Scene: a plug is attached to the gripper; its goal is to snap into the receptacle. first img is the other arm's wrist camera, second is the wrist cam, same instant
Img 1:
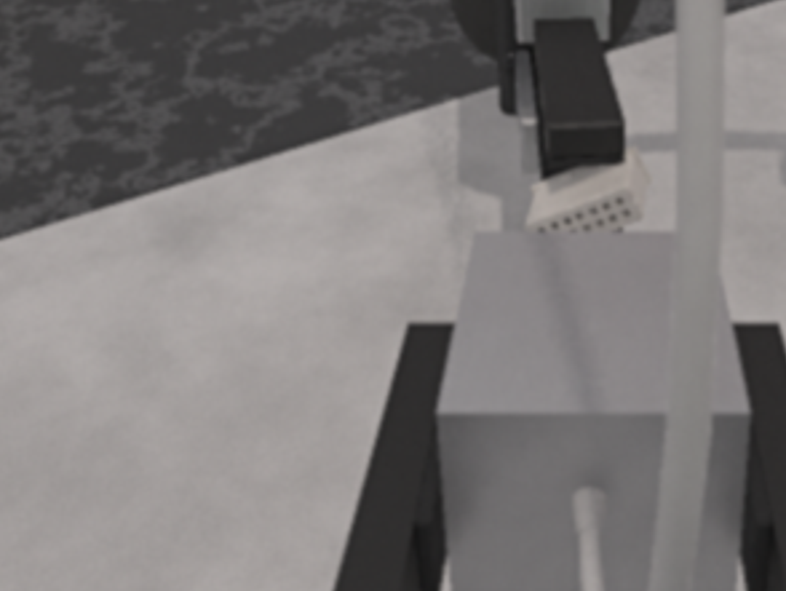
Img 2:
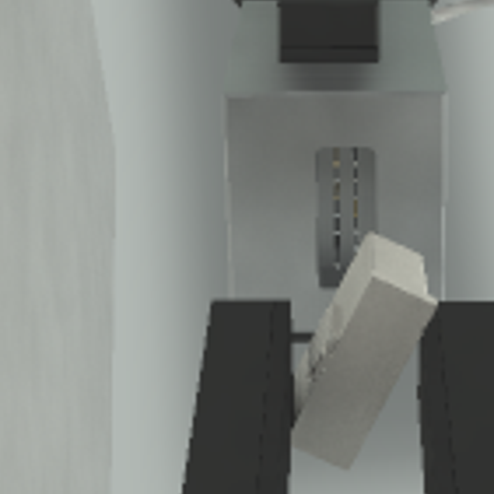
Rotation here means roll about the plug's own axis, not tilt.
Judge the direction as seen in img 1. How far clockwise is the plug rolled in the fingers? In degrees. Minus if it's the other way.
-26
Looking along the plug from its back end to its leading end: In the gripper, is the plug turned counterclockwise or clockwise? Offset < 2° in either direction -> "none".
Clockwise
